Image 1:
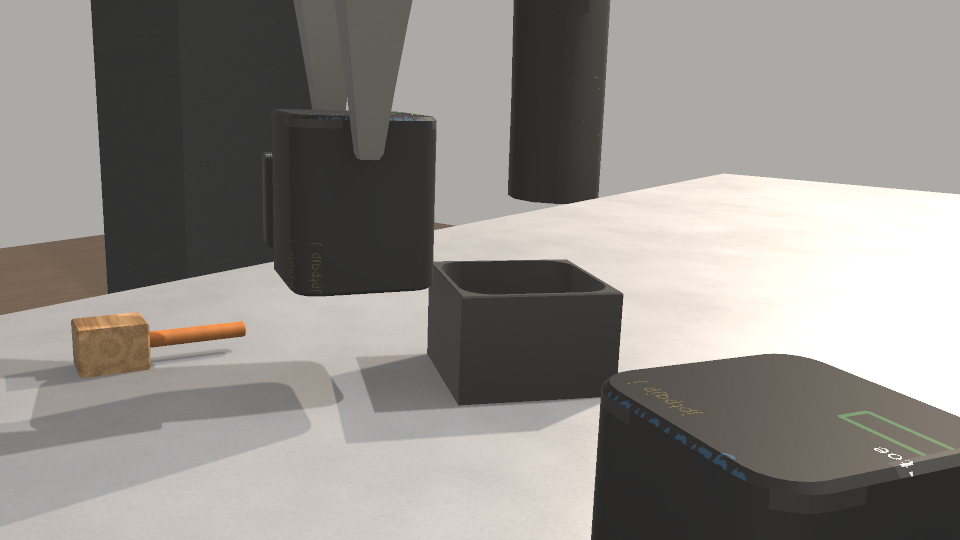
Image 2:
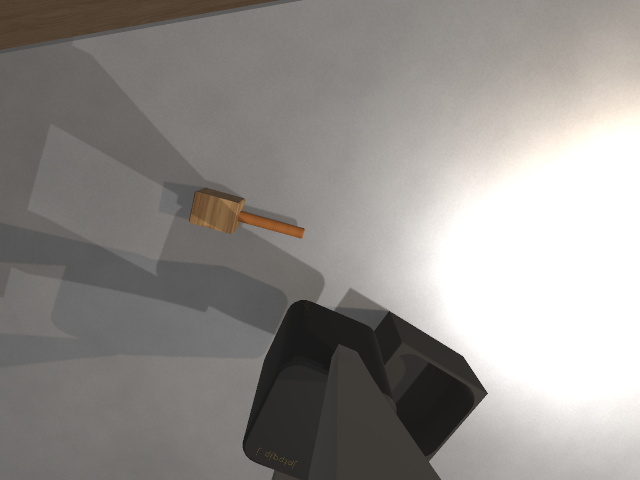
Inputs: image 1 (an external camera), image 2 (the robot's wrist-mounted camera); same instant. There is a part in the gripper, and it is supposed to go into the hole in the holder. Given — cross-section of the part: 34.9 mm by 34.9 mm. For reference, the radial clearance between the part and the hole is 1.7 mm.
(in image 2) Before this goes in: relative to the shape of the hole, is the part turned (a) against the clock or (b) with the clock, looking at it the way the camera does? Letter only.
a
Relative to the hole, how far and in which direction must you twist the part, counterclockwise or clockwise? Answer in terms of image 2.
Twist it 8.4° clockwise.
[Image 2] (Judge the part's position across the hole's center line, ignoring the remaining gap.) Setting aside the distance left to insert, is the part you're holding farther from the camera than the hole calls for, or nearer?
Nearer
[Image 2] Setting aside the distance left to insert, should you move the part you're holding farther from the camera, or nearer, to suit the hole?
Farther
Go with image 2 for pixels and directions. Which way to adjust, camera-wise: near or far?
Far.
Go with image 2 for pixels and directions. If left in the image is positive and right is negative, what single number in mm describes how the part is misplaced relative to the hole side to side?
+31.3 mm
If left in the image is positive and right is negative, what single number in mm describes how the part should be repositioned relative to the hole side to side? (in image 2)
-31.3 mm
